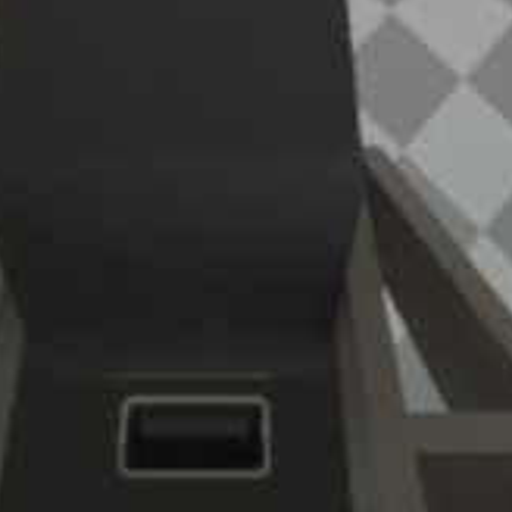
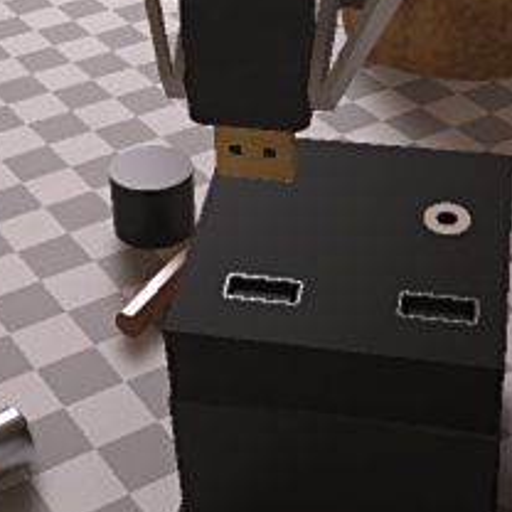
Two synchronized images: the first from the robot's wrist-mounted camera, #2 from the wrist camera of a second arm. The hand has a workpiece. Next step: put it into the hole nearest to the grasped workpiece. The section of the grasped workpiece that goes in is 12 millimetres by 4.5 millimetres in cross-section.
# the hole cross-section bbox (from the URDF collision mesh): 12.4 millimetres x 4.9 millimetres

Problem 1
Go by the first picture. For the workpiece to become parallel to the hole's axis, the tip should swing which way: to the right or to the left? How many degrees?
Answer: 0.1 degrees left
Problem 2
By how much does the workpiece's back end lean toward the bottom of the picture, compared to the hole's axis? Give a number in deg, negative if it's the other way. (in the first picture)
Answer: 0.1
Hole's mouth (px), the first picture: (194, 435)
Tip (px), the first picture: (188, 340)
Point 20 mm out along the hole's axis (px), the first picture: (190, 371)
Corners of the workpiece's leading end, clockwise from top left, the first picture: (108, 305), (270, 305), (272, 378), (102, 378)
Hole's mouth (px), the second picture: (263, 289)
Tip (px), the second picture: (256, 170)
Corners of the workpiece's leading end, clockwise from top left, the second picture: (222, 158), (296, 164), (292, 183), (216, 176)
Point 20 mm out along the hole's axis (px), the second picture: (258, 202)
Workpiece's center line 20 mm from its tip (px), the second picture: (251, 65)
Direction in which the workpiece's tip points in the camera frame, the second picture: [0.06, 0.75, 0.65]
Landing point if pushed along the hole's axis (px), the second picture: (262, 289)
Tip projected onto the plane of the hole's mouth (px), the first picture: (194, 433)
